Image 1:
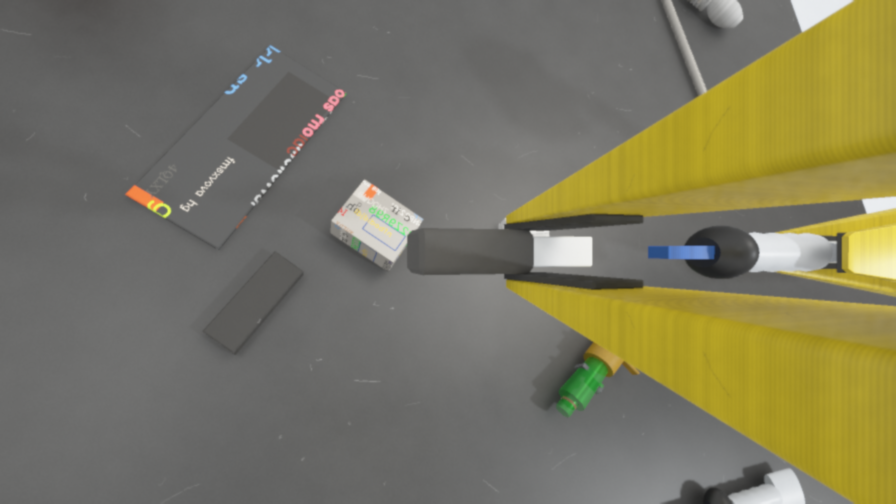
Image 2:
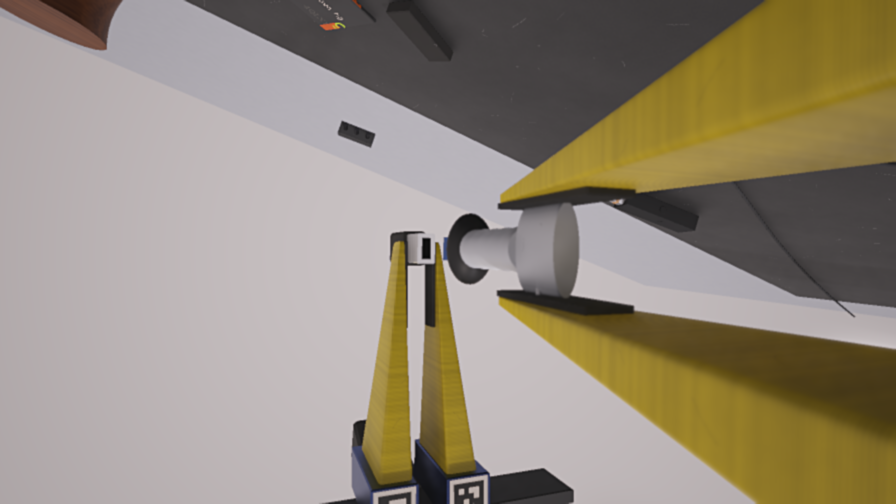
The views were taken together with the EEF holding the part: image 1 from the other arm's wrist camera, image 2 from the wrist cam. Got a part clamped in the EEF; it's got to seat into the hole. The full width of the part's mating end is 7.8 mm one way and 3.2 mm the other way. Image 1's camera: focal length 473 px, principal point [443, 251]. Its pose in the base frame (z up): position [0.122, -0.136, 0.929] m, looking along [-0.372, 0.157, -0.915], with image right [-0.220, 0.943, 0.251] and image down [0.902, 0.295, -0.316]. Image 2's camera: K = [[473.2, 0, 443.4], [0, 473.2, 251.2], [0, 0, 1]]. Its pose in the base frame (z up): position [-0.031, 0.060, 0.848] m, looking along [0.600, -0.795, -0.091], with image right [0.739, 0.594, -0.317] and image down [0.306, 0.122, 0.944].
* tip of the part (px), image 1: [657, 252]
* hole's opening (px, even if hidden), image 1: [578, 251]
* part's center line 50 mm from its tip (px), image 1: [804, 252]
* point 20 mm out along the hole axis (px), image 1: [647, 251]
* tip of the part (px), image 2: [447, 248]
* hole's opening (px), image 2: [426, 248]
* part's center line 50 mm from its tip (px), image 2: [519, 249]
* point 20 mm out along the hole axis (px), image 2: [443, 248]
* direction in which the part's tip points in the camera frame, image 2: [-0.33, -0.01, 0.94]
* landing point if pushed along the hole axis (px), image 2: [426, 248]
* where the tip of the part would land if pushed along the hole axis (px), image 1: [578, 252]
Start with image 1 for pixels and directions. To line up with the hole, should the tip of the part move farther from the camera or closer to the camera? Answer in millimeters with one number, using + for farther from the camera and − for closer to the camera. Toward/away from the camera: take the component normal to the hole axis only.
0.0
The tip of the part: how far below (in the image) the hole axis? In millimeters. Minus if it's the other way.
0.2
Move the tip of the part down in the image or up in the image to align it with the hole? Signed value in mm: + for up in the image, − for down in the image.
0.2
